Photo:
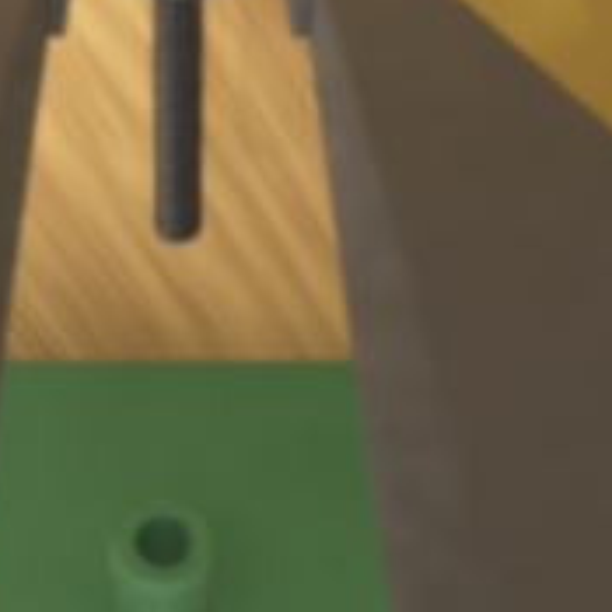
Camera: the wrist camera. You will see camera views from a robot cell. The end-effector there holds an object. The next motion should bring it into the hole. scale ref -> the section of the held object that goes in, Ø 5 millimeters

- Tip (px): [178, 228]
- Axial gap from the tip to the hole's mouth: 17.8 mm
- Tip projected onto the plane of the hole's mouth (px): [178, 349]

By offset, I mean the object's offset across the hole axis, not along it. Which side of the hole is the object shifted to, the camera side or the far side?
The far side, 22.2 mm.

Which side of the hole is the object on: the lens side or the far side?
the far side

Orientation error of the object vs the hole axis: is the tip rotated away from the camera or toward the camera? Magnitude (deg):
0°
